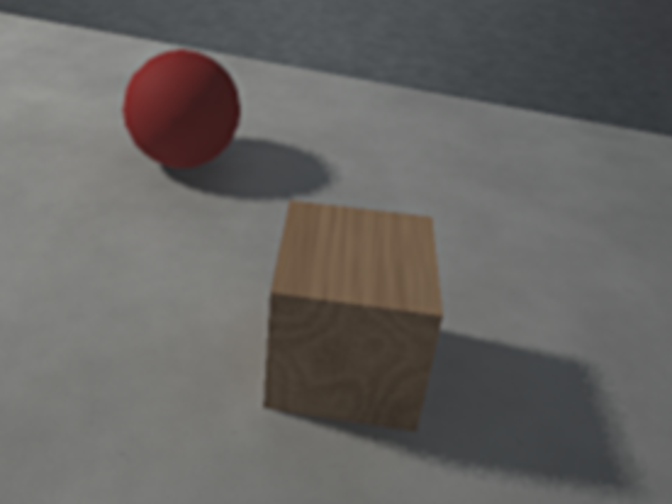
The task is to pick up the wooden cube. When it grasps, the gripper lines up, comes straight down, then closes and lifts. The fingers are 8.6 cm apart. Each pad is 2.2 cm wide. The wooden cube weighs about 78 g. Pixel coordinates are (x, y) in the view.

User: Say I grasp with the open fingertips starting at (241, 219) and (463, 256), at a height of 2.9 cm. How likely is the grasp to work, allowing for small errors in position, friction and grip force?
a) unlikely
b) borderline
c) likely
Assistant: a
